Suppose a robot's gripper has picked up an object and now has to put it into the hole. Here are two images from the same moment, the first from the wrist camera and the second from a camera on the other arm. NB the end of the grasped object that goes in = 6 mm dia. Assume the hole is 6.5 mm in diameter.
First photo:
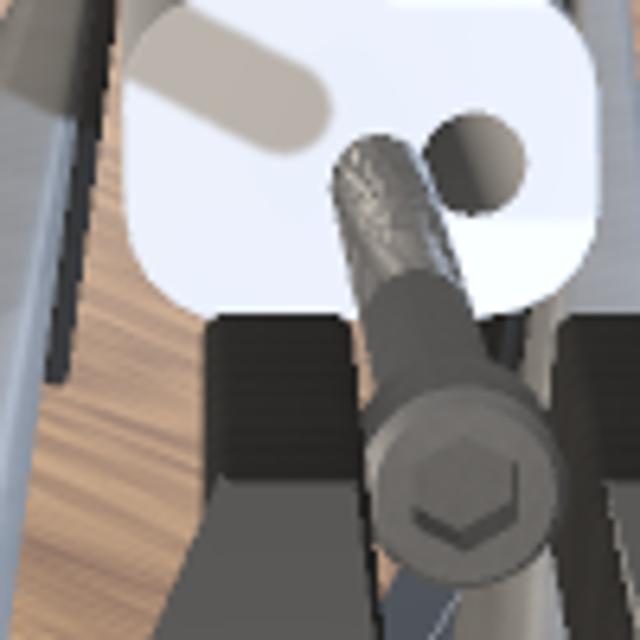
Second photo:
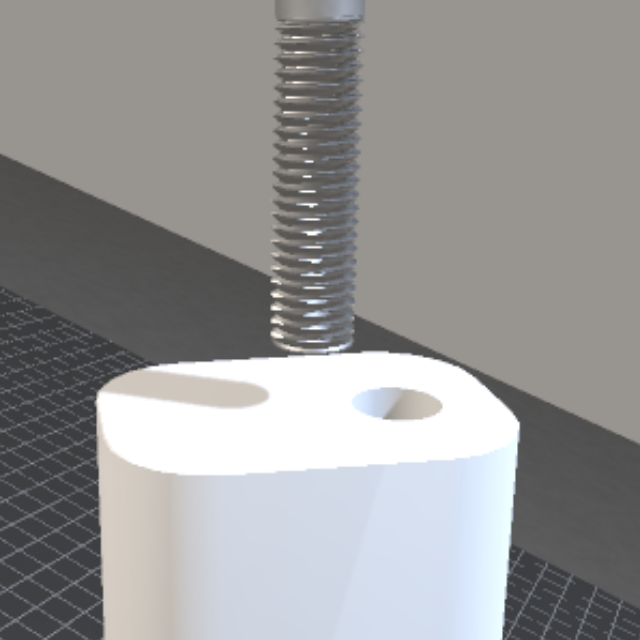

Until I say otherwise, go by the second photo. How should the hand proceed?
Move the object 6.1 mm right and 1.1 mm to the far side. Then push it straight in.
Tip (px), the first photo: (379, 181)
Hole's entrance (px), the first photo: (473, 164)
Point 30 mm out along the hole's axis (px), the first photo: (546, 355)
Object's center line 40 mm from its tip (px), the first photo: (458, 470)
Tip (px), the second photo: (312, 343)
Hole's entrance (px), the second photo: (396, 403)
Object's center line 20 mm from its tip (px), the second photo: (319, 56)
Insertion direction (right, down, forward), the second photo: [0.01, 0.95, 0.31]
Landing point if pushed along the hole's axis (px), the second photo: (310, 405)
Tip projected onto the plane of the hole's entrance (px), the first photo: (372, 155)
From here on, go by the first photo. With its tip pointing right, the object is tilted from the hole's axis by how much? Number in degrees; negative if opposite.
0
